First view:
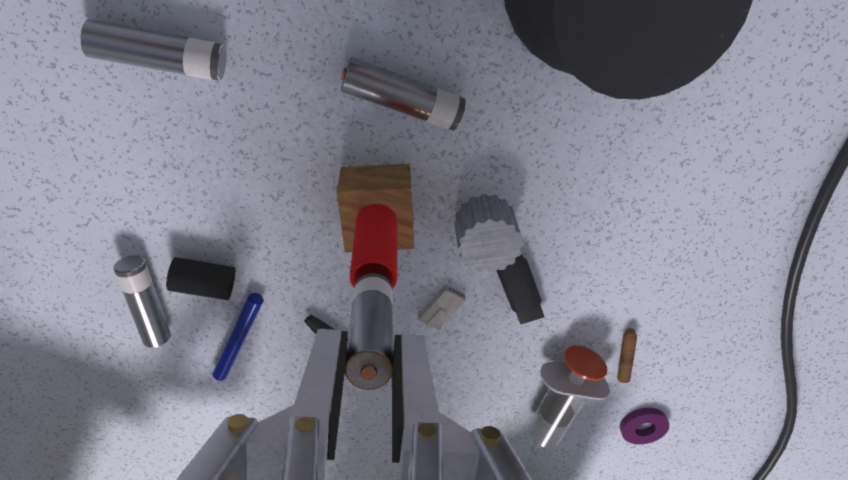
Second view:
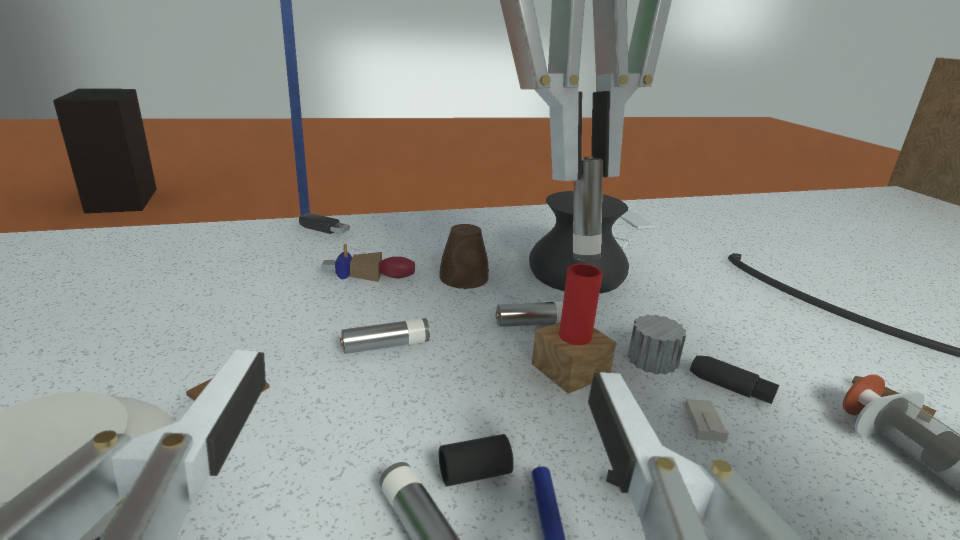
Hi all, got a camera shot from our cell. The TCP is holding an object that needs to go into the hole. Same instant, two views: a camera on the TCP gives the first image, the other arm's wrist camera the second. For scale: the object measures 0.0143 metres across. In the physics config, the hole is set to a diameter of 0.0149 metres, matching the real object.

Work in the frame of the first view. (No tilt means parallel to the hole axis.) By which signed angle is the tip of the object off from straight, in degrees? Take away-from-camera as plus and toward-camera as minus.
+11°
